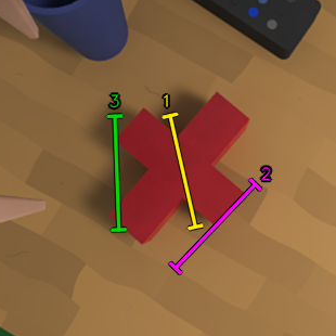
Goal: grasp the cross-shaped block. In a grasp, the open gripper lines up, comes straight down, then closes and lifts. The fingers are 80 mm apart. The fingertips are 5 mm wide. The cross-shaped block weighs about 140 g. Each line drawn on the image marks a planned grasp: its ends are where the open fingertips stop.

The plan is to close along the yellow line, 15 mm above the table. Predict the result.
It's held firmly, and lifts cleanly.
